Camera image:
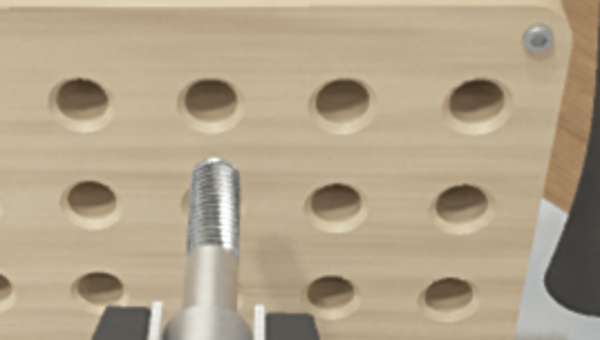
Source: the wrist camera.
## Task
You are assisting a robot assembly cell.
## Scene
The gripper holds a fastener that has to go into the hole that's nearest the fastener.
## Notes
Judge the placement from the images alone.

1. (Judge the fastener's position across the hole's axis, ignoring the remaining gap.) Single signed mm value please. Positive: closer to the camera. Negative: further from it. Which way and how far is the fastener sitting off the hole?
-3.0
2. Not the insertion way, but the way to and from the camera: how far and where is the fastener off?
3.0 mm too far from the camera
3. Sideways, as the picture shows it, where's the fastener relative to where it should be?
Too far right
